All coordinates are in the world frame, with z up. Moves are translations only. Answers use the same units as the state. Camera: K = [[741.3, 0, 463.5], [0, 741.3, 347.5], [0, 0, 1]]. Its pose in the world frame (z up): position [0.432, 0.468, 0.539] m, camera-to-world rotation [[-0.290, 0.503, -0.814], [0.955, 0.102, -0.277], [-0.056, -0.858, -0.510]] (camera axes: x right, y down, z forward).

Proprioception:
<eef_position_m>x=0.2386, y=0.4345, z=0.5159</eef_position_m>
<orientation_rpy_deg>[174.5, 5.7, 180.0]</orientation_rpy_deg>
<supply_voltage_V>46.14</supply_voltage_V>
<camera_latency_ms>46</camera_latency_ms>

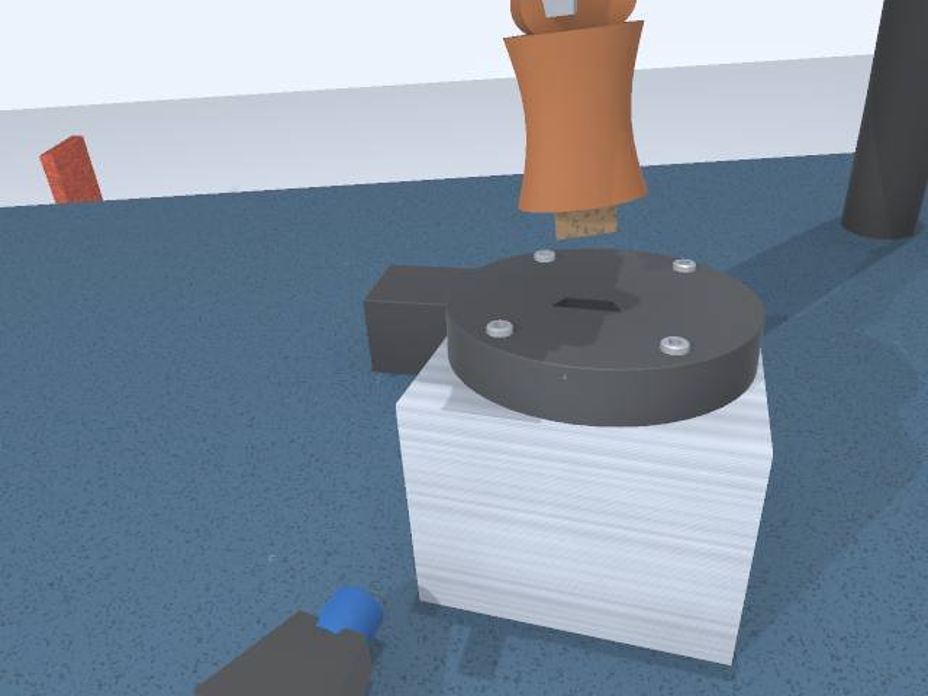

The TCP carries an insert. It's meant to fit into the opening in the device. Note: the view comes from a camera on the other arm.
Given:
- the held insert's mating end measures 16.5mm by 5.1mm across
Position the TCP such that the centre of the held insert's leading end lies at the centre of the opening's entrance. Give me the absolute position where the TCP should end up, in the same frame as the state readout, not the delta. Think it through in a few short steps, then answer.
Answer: Now at x=0.2386, y=0.4345, z=0.5159
Move by x=0.0018, y=0.0017, z=-0.0204
x: 0.2386 + 0.0018 = 0.2404
y: 0.4345 + 0.0017 = 0.4362
z: 0.5159 - 0.0204 = 0.4955
=> x=0.2404, y=0.4362, z=0.4955
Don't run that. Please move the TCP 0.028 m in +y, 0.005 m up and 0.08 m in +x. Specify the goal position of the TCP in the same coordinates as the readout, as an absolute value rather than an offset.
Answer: x=0.3186, y=0.4625, z=0.5209
